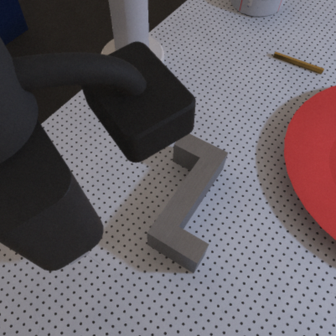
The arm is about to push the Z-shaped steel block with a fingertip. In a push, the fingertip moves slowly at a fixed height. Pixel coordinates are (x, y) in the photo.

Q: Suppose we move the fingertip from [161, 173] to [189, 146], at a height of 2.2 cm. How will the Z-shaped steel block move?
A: It slides, and turns clockwise by about 10° (seen from above).
